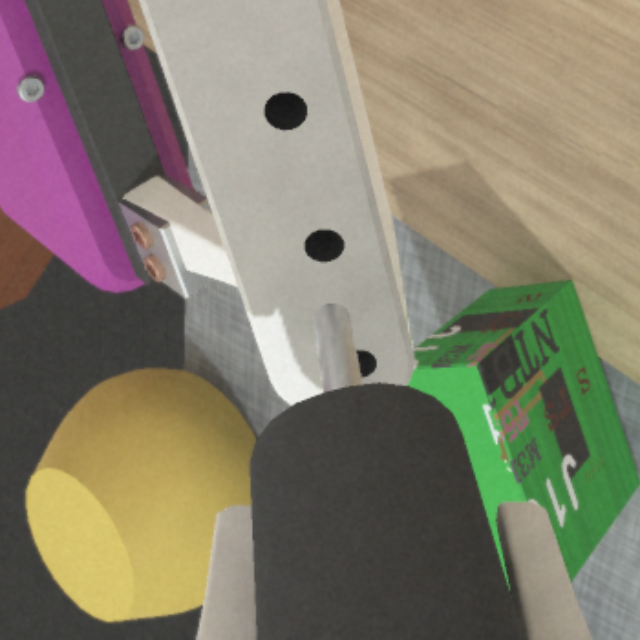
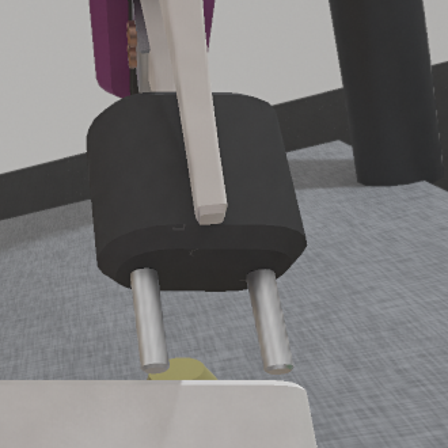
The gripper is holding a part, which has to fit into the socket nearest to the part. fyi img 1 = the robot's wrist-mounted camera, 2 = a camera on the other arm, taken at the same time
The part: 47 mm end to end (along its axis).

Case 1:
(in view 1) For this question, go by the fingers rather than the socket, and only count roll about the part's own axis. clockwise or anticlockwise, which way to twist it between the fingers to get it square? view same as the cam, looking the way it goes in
clockwise
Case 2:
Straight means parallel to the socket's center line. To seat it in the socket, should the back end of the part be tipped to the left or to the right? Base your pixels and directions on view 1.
left
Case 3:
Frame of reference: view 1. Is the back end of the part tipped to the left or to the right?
right
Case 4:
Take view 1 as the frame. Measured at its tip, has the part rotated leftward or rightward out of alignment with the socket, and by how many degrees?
Leftward, 4.1°
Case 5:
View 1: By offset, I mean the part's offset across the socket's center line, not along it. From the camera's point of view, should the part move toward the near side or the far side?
Toward the near side.
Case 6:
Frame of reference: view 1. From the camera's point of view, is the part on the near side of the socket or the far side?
The far side.
